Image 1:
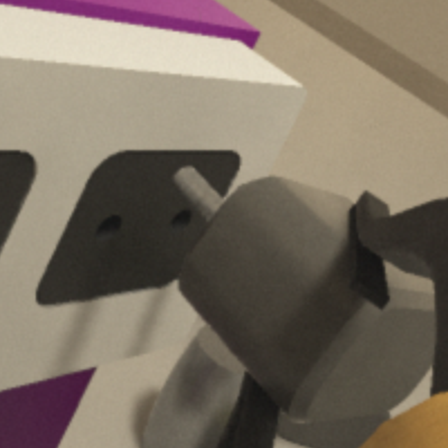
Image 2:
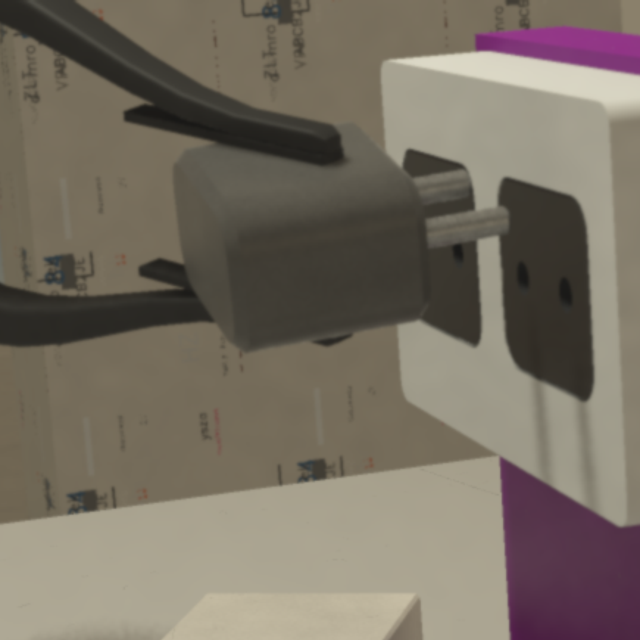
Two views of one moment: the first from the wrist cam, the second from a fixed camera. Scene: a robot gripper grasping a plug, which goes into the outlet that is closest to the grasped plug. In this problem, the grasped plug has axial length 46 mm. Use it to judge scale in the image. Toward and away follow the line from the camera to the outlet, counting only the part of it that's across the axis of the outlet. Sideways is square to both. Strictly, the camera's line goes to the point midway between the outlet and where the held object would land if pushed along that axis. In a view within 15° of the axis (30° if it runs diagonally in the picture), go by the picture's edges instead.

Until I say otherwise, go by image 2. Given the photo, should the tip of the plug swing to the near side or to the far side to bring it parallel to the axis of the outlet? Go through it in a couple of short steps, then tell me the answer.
If it were straight, the plug would be seen about 71° from end-on
It's seen about 73° from end-on
Its tail end leans 73 - 71 = 2° to the far side, so its tip points to the near side
Final answer: far side
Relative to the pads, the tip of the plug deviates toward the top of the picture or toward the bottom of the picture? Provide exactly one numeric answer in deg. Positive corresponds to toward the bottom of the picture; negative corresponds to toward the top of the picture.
-2
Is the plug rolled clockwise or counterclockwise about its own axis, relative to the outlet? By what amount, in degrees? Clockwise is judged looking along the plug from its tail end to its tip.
clockwise, 11°
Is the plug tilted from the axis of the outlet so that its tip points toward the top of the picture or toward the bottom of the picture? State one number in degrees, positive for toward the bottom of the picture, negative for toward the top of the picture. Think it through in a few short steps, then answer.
Tip at [487, 200]
30 mm back along its center line: [303, 233]
If it were straight, that would be at [303, 220]
The difference has a component of 12.1 px toward the bottom of the picture
At about 6.54 px/mm, that's 12.1 / 6.54 = 1.9 mm
Its tail end leans asin(1.9 / 30) = 4° that way, so its tip points toward the top of the picture
Final answer: -4
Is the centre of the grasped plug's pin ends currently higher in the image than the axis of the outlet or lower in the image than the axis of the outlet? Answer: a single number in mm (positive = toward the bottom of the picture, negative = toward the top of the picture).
-14.4
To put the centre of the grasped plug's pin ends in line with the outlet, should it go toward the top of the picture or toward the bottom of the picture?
down
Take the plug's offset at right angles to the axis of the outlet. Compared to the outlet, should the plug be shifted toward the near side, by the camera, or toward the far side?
Toward the far side, 2.9 mm.
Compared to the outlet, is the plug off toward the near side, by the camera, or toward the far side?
Toward the near side, 2.9 mm.
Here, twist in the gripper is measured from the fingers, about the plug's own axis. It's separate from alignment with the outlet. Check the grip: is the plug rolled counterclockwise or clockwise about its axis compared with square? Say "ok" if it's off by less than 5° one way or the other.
ok
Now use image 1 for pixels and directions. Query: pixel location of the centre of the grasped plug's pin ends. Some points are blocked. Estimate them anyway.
[212, 183]
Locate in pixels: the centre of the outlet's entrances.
[146, 224]
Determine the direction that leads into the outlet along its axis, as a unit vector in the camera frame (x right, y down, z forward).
[-0.72, -0.45, 0.53]
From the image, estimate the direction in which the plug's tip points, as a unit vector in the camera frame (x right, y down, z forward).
[-0.67, -0.50, 0.54]
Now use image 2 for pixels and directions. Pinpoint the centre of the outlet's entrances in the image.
[543, 286]
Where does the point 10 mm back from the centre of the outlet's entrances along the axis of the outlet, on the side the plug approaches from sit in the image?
[484, 293]
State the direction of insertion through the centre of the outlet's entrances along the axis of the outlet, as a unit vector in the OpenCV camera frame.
[0.95, -0.13, 0.30]
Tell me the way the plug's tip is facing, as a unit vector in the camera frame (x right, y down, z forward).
[0.95, -0.19, 0.25]
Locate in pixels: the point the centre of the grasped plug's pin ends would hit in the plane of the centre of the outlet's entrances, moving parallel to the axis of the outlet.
[540, 195]
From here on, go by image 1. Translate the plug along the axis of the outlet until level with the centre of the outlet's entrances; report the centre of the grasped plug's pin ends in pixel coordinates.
[181, 156]
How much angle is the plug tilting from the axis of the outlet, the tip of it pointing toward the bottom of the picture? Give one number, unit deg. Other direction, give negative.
-4
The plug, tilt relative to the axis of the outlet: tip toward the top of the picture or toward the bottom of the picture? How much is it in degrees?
up, 4°
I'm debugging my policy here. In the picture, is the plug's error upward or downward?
Upward
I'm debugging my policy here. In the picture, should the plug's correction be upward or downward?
Downward
